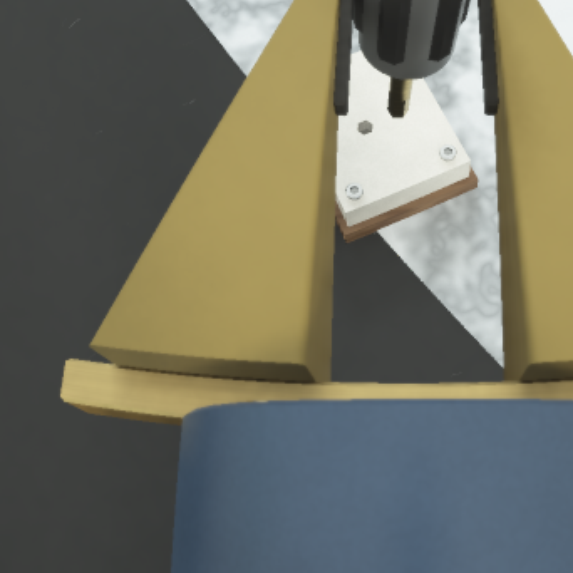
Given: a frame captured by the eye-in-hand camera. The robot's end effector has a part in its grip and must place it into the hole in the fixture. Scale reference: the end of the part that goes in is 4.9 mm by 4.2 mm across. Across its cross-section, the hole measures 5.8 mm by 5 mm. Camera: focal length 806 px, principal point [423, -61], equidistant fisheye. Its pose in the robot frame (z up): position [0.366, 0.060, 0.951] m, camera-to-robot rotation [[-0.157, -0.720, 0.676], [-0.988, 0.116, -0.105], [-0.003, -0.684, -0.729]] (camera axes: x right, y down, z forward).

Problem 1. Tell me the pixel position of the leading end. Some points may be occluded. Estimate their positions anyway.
[397, 110]

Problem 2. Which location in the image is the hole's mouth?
[364, 127]

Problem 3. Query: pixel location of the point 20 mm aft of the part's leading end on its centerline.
[402, 70]

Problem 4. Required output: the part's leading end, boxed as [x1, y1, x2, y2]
[387, 102, 407, 118]

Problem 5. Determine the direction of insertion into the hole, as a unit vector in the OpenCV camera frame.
[0.00, 0.68, 0.73]

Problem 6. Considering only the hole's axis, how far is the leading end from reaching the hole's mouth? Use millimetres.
73 mm

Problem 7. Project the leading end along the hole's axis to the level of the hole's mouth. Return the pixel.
[404, 230]

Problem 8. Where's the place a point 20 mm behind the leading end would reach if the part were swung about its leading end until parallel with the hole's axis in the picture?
[395, 61]

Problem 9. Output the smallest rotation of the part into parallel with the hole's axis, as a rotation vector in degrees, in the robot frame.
[-4, 7, 0]

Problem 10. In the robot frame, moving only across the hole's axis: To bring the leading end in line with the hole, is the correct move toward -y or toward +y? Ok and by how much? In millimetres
+y, 8 mm

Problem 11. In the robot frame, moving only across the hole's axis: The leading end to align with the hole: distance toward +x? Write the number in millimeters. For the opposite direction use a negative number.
39

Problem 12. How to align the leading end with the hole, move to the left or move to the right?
left

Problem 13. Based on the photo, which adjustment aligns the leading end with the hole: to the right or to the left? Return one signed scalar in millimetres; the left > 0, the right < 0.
9

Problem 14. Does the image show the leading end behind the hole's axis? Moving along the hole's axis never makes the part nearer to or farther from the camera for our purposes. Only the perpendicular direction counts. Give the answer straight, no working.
no

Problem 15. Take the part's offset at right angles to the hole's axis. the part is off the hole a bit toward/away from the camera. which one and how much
toward, 38 mm

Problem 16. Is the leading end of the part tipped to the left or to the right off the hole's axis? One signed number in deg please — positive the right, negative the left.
-4

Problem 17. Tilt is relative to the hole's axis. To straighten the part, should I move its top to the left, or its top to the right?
Top to the left

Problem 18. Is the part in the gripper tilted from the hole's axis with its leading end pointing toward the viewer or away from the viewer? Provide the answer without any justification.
away
